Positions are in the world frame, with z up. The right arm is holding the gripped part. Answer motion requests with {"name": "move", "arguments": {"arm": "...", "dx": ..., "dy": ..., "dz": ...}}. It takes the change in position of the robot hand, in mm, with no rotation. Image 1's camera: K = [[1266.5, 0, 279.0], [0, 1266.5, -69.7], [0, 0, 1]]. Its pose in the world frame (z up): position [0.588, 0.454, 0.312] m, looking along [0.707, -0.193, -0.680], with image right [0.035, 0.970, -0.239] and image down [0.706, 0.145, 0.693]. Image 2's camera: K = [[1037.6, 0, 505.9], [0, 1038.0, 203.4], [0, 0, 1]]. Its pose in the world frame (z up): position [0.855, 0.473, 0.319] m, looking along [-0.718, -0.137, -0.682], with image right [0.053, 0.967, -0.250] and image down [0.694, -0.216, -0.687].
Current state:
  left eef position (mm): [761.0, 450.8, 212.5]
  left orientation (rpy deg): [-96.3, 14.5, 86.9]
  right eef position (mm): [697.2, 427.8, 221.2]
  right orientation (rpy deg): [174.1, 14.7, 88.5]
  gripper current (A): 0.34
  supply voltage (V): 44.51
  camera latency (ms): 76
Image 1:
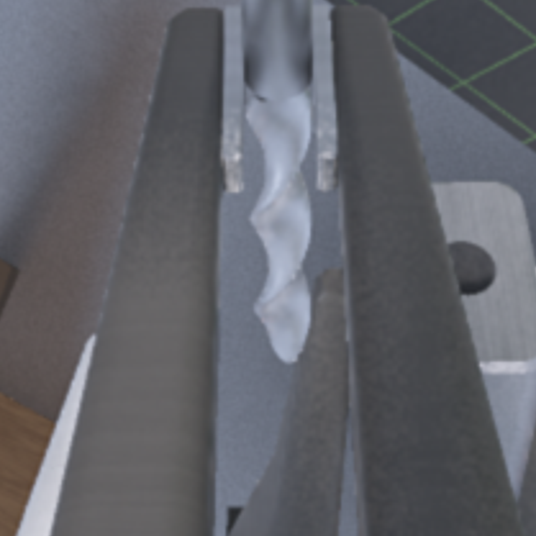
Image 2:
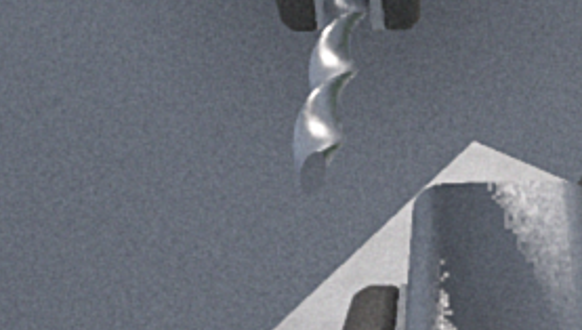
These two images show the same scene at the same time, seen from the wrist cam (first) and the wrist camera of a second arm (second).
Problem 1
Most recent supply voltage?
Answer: 44.51 V
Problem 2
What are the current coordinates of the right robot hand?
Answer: [697.2, 427.8, 221.2]
